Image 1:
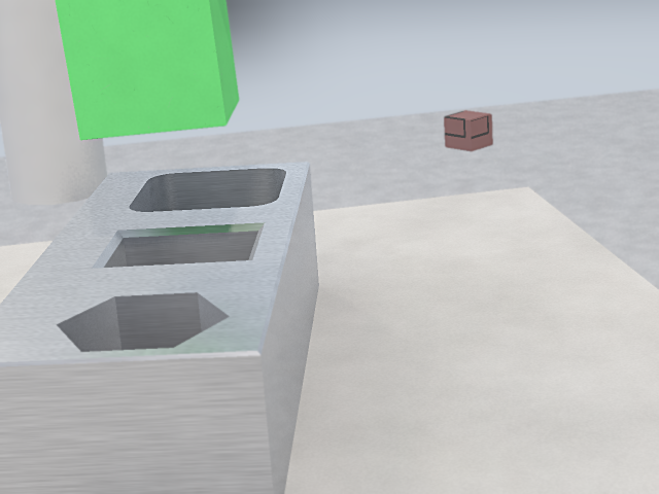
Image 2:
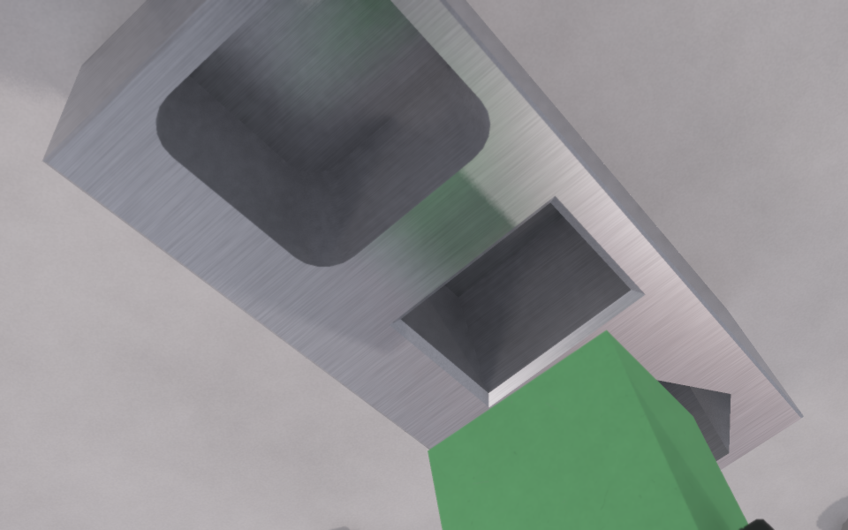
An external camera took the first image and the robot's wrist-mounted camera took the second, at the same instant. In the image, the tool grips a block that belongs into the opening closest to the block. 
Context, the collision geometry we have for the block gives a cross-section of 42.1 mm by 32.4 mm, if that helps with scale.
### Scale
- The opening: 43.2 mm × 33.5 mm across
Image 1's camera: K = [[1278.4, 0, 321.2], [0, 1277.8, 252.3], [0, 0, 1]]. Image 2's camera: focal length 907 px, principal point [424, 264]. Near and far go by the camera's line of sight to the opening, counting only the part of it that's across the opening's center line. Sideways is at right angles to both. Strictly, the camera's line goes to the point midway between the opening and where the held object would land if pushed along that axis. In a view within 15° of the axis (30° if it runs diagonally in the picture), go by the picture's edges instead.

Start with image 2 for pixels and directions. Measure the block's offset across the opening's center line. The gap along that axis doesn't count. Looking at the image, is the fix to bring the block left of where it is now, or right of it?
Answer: The fix is to bring it right.
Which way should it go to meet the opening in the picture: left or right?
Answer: Right
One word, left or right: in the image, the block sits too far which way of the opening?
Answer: left
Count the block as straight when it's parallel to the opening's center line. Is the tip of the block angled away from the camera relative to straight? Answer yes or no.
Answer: no
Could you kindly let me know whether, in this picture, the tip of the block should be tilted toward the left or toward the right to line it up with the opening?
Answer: The tip should be tilted toward the left.
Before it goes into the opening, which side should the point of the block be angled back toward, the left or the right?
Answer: It should be angled back toward the left.
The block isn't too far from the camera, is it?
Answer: Yes, it is.
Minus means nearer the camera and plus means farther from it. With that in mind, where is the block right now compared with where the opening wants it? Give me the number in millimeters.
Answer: +0.8 mm
